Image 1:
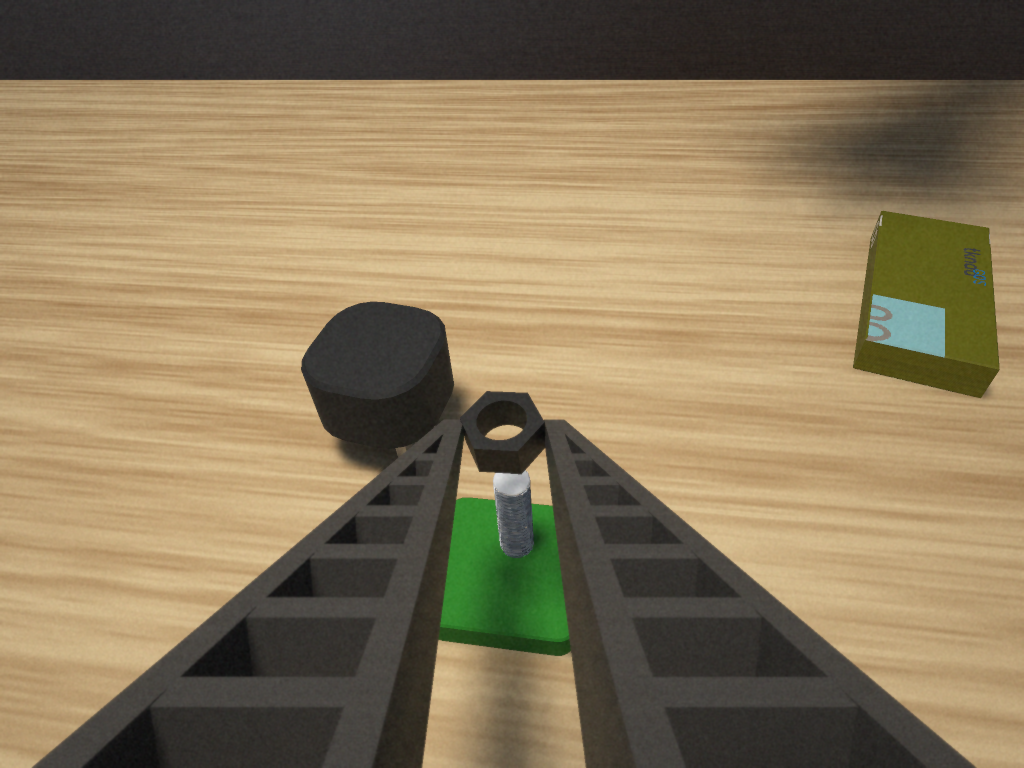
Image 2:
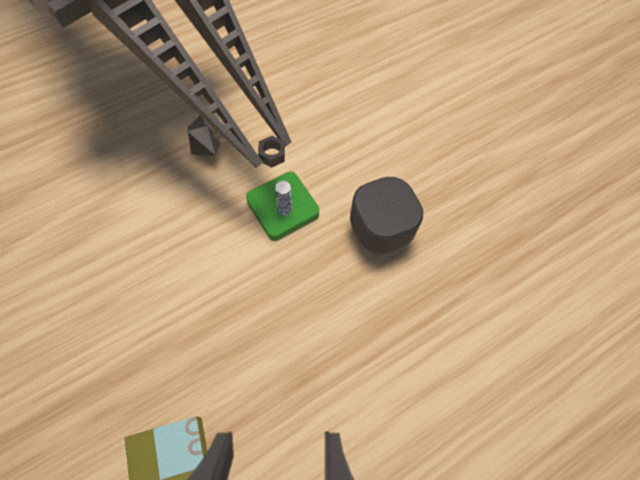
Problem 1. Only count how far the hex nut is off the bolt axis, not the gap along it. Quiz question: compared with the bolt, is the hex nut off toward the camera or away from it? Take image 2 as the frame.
Away from it
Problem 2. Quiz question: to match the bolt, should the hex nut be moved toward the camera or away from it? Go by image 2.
Toward it
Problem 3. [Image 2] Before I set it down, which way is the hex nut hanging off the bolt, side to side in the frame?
Left
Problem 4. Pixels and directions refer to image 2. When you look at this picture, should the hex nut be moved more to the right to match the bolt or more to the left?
right
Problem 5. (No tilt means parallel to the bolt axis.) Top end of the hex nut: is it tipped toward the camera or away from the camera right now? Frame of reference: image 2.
away
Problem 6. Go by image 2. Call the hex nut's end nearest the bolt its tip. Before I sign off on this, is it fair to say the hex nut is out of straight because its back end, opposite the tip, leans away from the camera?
Yes
